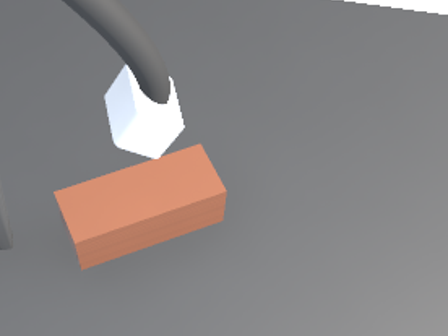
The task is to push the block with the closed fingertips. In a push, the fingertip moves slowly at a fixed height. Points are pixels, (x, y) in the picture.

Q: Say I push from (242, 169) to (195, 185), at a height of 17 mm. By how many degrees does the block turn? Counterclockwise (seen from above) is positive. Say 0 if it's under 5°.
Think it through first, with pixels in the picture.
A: In the picture, it goes mostly left.
The center of mass is at (141, 206).
The push's line passes through the center of mass.
Pushing left, through the center of mass, slides it with almost no turn.
Answer: 0
